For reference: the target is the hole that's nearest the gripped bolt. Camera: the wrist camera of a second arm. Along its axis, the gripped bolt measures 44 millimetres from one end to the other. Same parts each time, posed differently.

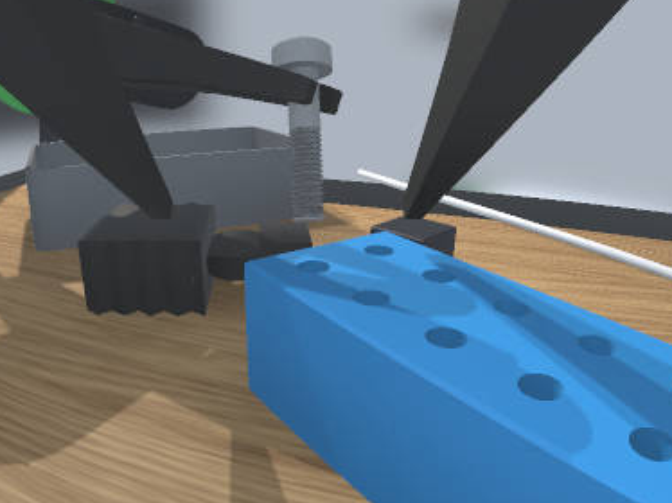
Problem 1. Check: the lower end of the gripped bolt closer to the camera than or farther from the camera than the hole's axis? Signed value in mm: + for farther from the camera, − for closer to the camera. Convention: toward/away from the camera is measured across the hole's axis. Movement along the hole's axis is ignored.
0
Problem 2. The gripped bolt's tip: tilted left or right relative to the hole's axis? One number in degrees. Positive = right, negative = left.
+4
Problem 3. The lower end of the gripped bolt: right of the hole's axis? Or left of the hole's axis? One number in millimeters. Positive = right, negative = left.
-1
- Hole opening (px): (313, 266)
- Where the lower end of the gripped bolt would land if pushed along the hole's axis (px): (308, 266)
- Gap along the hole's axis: 12 mm

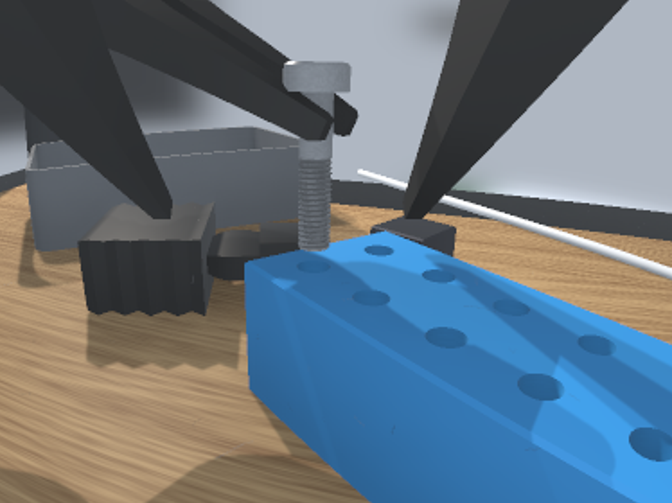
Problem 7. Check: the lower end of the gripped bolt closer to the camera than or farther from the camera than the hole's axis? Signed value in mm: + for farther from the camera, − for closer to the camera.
0
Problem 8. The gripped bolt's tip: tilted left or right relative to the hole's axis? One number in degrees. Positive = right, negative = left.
0
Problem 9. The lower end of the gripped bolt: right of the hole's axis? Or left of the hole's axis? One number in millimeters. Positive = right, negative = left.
0
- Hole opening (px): (313, 266)
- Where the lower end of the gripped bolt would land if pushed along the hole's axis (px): (313, 266)
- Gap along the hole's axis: 5 mm

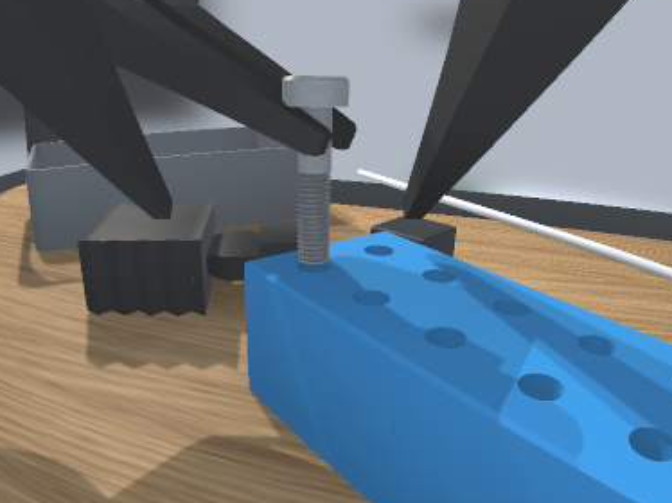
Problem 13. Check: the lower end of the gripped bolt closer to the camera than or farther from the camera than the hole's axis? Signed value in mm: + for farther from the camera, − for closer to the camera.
0
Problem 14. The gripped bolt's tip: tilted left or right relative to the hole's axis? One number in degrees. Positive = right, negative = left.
0
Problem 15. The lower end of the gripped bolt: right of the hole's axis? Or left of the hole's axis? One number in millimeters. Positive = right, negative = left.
0
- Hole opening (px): (313, 266)
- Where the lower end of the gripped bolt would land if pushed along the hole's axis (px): (313, 266)
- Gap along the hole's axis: 2 mm

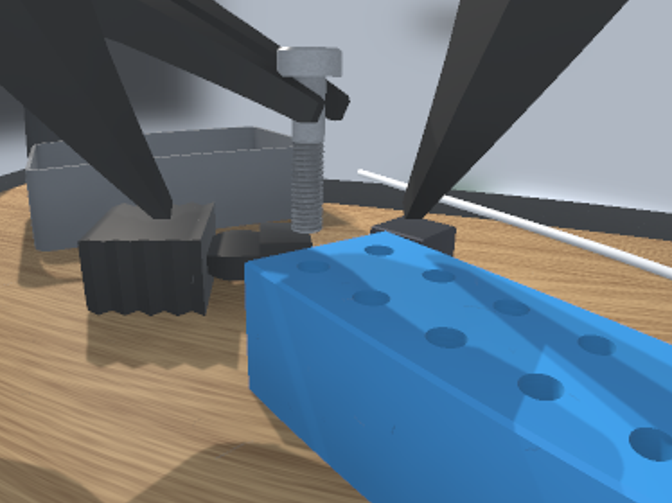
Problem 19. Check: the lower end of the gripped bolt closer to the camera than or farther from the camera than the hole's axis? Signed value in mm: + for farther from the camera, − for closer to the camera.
+4
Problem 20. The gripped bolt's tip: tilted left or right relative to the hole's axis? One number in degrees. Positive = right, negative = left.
0
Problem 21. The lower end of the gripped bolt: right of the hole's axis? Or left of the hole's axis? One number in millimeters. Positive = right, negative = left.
-2
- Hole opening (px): (313, 266)
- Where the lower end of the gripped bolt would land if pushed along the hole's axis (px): (306, 261)
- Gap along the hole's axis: 9 mm

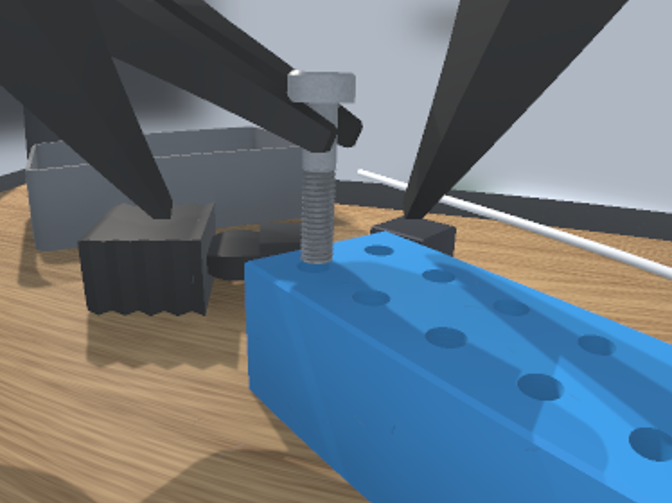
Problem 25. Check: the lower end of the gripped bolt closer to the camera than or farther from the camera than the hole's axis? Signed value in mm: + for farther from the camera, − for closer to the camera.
-2
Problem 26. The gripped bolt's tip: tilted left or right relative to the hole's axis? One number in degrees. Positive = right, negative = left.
0
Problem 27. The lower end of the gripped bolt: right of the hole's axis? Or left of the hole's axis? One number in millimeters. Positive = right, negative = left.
+1
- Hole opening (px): (313, 266)
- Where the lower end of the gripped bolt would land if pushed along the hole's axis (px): (316, 270)
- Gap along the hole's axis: 3 mm
